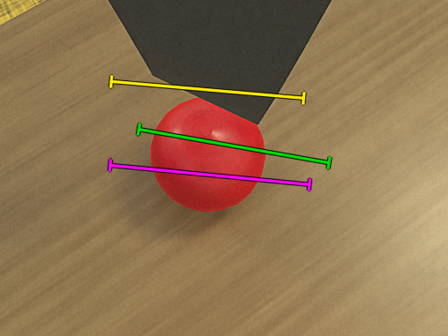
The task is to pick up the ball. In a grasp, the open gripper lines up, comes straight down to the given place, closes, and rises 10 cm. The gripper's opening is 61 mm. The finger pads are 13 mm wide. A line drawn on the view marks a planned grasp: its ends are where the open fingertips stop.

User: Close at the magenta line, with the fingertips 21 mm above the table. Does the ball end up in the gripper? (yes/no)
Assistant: yes
